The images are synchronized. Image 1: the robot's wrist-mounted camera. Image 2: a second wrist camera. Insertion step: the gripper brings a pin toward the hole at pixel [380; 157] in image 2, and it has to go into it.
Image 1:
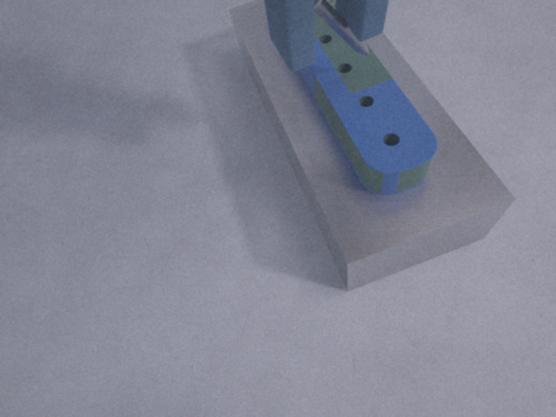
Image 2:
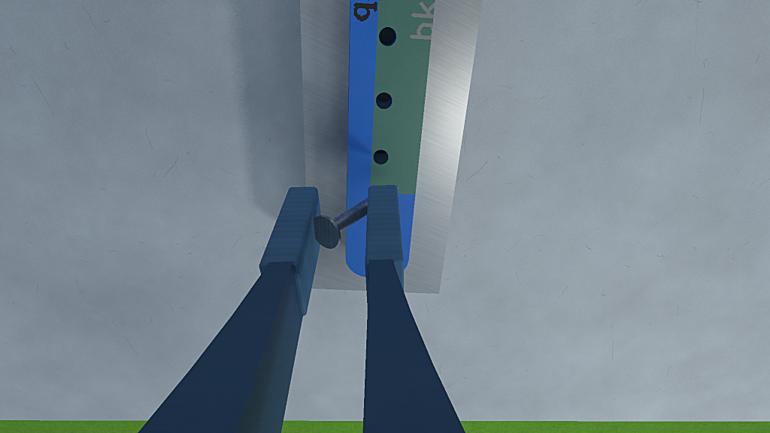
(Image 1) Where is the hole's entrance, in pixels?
[344, 68]
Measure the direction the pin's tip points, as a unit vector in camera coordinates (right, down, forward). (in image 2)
[0.55, -0.38, 0.74]
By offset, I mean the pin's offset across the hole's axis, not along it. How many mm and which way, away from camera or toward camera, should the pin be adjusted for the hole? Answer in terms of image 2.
9 mm toward the camera.
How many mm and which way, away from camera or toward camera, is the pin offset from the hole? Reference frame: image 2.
9 mm away from the camera.
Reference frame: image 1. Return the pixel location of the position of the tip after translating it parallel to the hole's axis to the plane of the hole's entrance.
[367, 74]
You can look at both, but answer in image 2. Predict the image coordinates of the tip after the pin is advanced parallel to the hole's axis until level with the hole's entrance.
[397, 177]
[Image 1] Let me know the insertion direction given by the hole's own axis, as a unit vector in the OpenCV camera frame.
[0.16, 0.47, 0.87]
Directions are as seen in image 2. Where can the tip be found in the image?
[398, 186]
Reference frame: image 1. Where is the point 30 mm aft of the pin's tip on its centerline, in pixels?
[329, 15]
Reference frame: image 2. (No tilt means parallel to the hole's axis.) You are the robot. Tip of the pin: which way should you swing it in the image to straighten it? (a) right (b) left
b
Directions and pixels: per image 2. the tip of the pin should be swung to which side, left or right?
left
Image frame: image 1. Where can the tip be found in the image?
[369, 55]
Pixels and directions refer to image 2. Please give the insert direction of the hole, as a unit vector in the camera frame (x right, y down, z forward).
[-0.01, -0.44, 0.90]
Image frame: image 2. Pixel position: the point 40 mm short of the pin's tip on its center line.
[328, 230]
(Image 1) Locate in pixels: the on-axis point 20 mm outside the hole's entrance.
[344, 27]
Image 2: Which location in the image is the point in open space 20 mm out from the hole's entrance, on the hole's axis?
[380, 174]
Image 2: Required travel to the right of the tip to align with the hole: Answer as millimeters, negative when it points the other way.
-6
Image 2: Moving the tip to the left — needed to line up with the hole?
yes
